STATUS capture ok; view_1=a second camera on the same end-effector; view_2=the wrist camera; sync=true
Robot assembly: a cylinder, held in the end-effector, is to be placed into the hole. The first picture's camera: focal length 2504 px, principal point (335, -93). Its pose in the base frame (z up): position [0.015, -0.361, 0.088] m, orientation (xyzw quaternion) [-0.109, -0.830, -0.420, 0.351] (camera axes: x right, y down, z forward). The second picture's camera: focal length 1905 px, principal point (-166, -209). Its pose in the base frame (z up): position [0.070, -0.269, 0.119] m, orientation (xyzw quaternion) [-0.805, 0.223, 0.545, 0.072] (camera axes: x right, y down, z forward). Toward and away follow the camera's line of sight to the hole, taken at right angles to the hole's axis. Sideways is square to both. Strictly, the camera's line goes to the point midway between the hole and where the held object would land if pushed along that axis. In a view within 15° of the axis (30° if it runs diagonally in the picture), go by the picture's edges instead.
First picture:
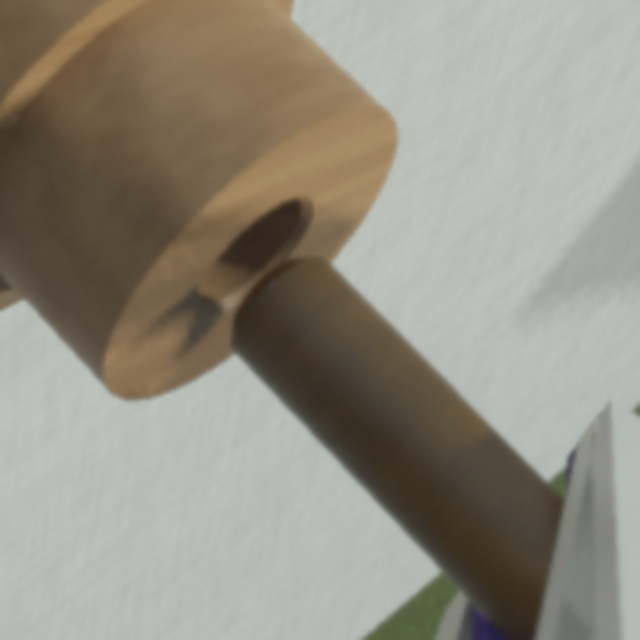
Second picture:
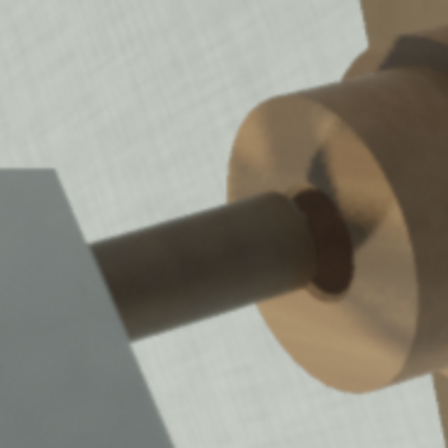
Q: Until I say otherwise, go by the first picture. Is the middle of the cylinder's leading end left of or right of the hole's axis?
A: left
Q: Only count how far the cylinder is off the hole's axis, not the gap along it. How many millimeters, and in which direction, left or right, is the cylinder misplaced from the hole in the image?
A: 0.8 mm, left
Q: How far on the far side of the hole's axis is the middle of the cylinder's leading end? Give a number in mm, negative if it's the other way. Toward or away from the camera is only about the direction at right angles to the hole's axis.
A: +0.3
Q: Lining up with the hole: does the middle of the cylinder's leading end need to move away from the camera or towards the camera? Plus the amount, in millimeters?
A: towards, 0.3 mm
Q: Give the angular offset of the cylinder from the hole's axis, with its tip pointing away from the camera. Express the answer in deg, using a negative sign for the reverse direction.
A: +2
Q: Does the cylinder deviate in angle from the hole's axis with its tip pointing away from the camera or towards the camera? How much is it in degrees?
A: away, 2 degrees
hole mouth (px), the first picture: (255, 256)
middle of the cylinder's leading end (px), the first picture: (268, 293)
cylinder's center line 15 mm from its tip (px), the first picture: (492, 523)
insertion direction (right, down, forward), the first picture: [-0.67, -0.62, 0.40]
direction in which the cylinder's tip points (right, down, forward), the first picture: [-0.67, -0.61, 0.43]
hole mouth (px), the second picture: (315, 242)
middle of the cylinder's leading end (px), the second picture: (294, 237)
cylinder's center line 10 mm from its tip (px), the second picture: (159, 277)
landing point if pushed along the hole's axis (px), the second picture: (316, 231)
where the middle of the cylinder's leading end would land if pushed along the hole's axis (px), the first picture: (245, 269)
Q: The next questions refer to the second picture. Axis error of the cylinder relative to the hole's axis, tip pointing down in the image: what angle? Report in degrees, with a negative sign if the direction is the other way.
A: -1
